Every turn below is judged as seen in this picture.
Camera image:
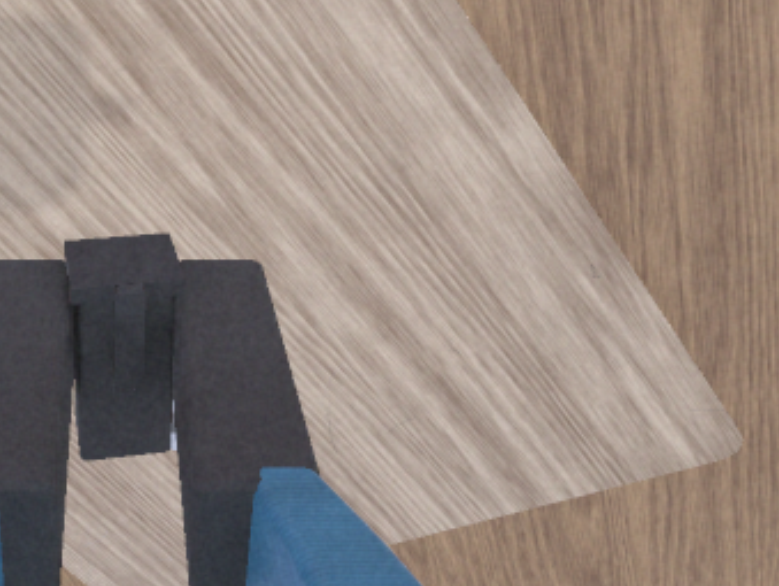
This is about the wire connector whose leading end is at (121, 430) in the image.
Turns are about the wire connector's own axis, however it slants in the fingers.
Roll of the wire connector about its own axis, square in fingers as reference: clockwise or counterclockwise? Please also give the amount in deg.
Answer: counterclockwise, 7.8°
